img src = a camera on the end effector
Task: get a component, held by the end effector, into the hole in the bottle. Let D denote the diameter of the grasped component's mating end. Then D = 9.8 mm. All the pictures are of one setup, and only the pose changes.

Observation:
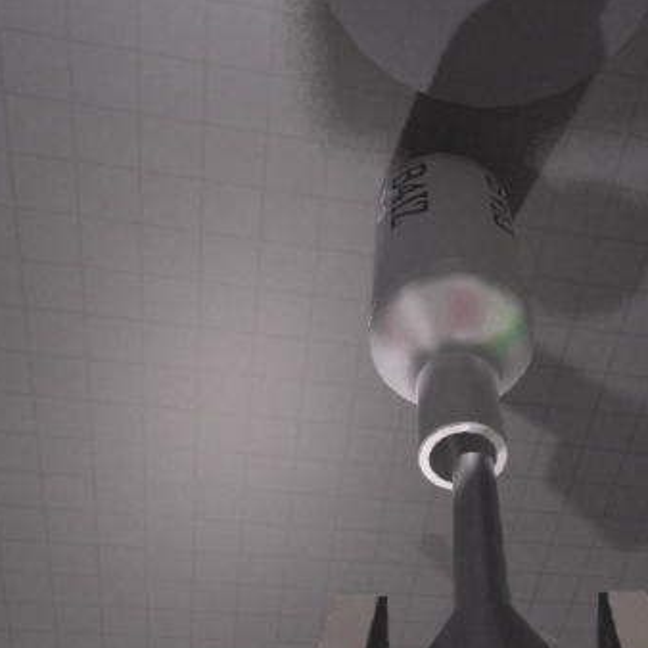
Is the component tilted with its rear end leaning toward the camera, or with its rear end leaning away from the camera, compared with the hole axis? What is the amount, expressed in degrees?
away, 7°
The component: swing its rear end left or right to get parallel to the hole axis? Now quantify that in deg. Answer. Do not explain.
right, 1°
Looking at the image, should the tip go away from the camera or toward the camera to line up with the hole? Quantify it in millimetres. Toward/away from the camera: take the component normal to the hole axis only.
toward, 0.6 mm
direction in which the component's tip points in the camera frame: [-0.09, -0.65, 0.75]
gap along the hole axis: 1.8 mm

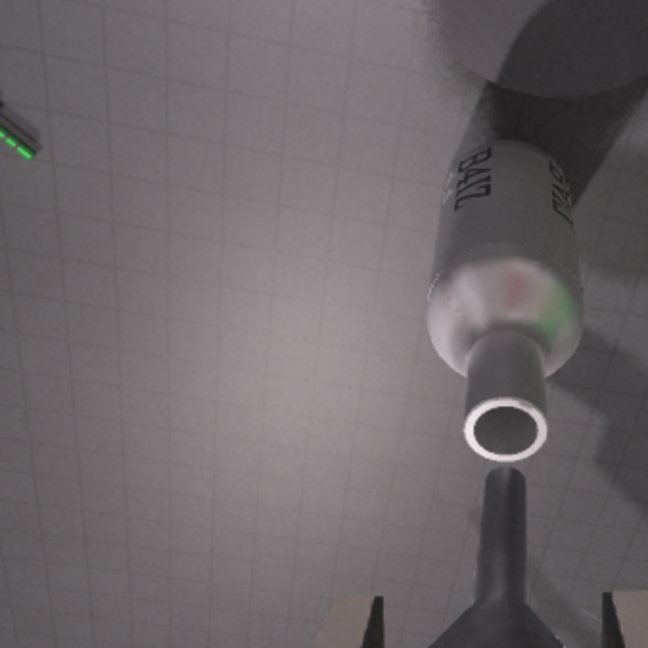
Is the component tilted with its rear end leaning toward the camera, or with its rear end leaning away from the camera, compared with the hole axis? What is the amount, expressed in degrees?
toward, 2°
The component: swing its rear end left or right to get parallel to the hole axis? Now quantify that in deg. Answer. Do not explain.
right, 1°
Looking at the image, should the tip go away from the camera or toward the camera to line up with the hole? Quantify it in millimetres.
toward, 2.7 mm
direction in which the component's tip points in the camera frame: [0.01, -0.55, 0.84]
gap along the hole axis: 11.8 mm

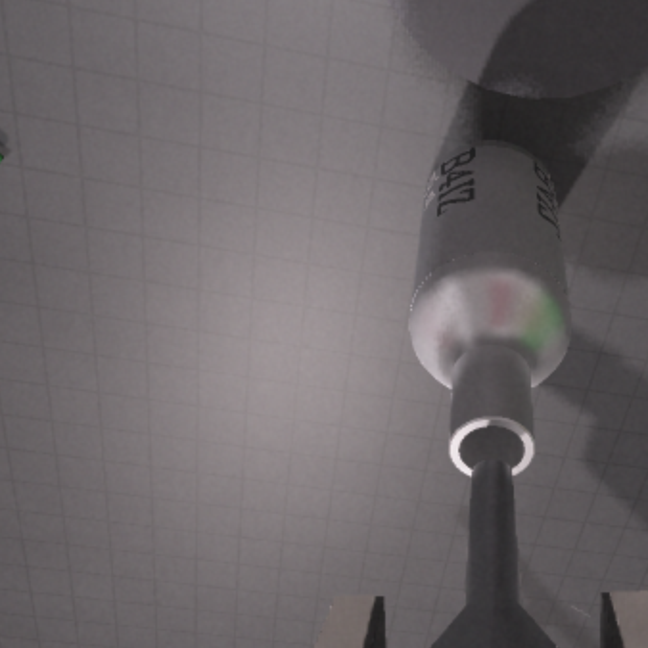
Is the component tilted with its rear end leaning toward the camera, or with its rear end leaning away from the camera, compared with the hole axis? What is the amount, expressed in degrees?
0°
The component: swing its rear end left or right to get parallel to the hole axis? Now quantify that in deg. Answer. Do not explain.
0°
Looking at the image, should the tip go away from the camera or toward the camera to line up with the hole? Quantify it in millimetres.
0.0 mm
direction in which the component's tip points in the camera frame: [-0.03, -0.60, 0.80]
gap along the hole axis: 6.4 mm

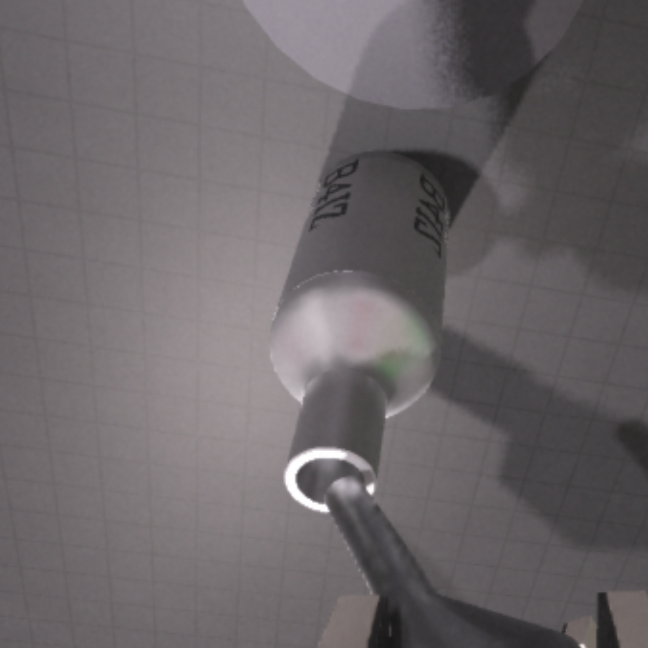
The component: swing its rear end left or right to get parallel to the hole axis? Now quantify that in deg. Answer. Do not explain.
left, 29°
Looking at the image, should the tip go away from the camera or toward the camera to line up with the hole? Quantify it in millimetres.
toward, 0.2 mm
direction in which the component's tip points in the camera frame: [-0.52, -0.52, 0.68]
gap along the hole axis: 2.1 mm

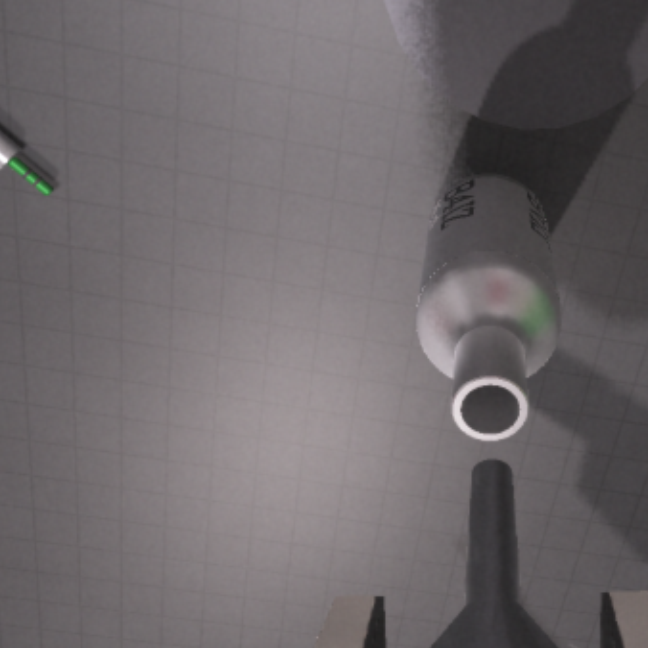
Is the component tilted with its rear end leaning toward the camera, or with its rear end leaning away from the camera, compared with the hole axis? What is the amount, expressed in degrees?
away, 7°
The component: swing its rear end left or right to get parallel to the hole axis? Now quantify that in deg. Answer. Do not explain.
0°
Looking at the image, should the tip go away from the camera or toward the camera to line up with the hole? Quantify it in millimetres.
away, 3.9 mm
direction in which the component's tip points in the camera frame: [-0.03, -0.60, 0.80]
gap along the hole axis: 28.0 mm

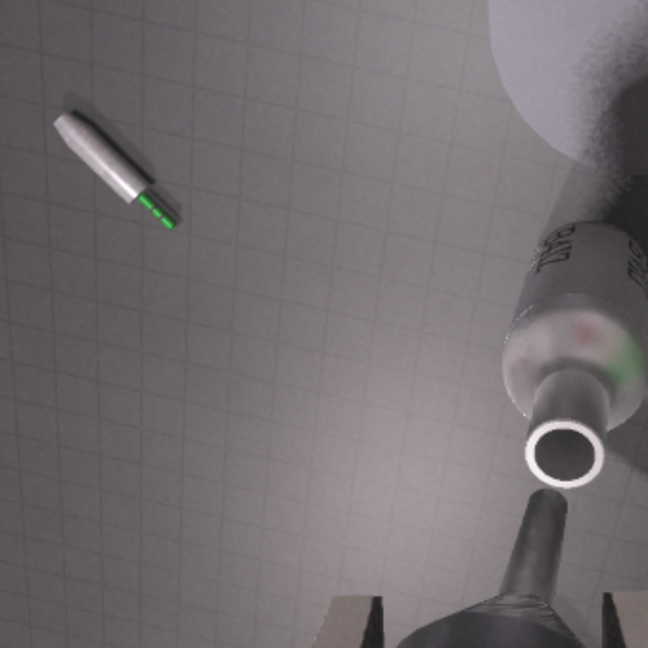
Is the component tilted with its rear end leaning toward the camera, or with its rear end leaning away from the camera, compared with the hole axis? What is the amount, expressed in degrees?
toward, 1°
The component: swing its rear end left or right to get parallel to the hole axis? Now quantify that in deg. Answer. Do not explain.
right, 3°
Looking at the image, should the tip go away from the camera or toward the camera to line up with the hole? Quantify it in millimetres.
toward, 1.8 mm
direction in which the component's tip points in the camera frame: [0.16, -0.40, 0.90]
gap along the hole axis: 16.2 mm

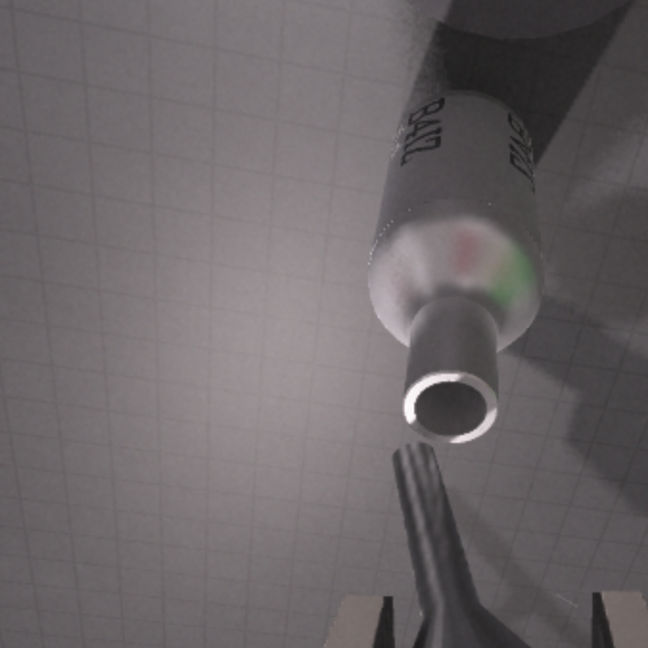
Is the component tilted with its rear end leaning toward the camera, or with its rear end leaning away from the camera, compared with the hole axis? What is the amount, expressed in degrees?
away, 12°
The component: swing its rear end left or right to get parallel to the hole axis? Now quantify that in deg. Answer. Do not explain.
left, 16°
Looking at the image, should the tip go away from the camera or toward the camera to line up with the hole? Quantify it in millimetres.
toward, 10.4 mm
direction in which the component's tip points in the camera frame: [-0.27, -0.74, 0.62]
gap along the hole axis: 1.5 mm

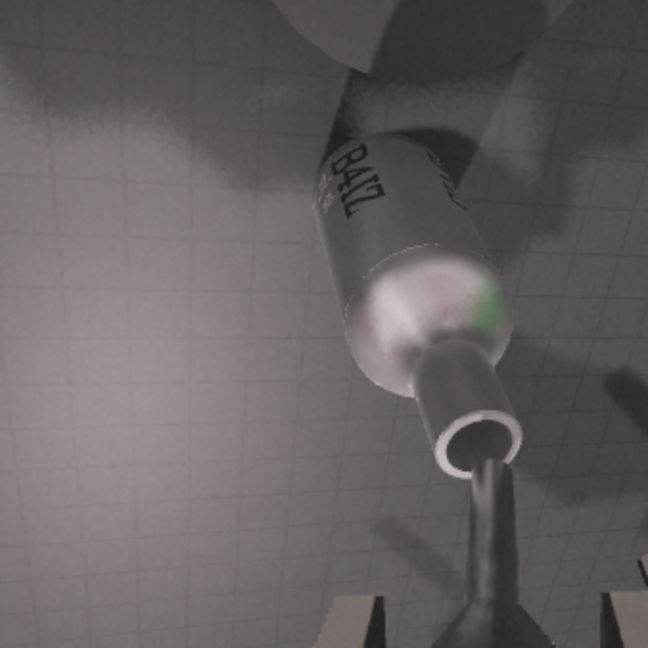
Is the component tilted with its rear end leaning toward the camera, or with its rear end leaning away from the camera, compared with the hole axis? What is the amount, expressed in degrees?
toward, 4°
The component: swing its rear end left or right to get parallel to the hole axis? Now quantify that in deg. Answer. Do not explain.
right, 15°
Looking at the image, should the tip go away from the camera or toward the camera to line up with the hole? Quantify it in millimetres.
toward, 5.7 mm
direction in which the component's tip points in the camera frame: [-0.03, -0.60, 0.80]
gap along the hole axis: 2.4 mm
